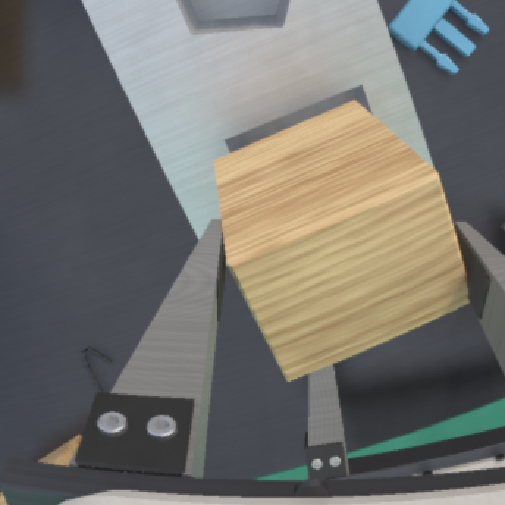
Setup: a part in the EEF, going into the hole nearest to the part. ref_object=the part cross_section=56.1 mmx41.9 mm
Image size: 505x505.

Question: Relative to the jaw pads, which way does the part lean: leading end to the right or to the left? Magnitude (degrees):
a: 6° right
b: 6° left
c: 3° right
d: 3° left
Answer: b
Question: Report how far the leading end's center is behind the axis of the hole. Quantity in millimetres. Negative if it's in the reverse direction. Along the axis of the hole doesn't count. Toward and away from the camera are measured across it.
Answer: 1
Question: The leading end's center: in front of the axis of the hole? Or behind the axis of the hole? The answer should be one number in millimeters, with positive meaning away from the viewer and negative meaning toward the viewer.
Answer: 1
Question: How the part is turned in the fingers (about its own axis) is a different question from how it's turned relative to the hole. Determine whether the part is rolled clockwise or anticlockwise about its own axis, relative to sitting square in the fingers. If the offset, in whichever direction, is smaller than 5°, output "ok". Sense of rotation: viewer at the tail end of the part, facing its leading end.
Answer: Anticlockwise
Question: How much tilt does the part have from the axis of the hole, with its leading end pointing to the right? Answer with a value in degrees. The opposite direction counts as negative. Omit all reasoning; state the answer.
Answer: -5
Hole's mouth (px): (312, 161)
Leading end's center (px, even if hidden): (304, 178)
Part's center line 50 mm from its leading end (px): (334, 236)
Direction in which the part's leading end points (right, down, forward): [-0.08, -0.32, 0.94]
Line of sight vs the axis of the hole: 21°
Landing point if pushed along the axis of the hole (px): (301, 166)
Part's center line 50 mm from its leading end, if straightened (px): (321, 240)
